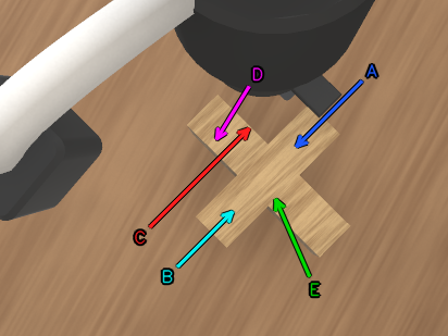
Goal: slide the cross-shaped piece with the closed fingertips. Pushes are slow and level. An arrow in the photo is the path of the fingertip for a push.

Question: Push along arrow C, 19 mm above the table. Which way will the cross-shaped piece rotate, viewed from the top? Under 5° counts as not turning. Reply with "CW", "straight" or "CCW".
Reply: CW
